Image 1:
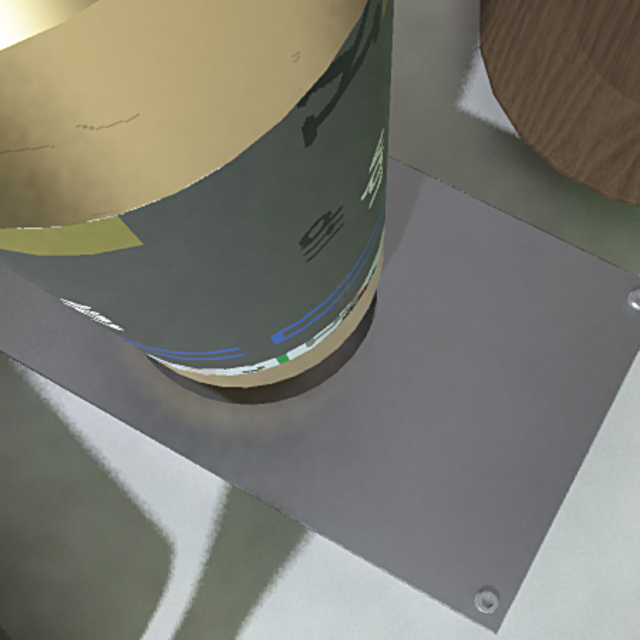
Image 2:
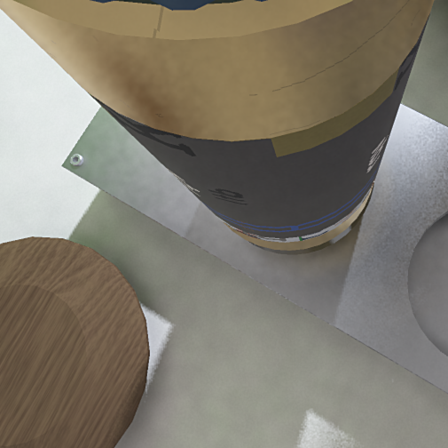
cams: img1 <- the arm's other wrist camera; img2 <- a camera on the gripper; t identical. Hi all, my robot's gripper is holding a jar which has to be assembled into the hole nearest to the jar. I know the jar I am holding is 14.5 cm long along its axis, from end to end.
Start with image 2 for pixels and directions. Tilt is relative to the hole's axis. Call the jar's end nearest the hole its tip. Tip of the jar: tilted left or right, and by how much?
Left by 8.1°
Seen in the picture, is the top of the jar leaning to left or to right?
right
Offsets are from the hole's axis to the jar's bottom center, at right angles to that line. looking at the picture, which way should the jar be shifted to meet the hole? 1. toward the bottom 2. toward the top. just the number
2
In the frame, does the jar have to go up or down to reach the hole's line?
It has to go up in the frame.
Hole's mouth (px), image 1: (248, 275)
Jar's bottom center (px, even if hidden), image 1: (243, 252)
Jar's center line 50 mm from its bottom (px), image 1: (193, 161)
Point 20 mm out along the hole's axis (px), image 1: (247, 248)
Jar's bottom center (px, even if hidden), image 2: (289, 167)
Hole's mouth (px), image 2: (294, 174)
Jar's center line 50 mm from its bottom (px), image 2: (275, 108)
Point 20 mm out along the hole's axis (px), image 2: (282, 158)
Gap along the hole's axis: 13 mm
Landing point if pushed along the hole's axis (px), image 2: (297, 177)
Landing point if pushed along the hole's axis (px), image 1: (244, 270)
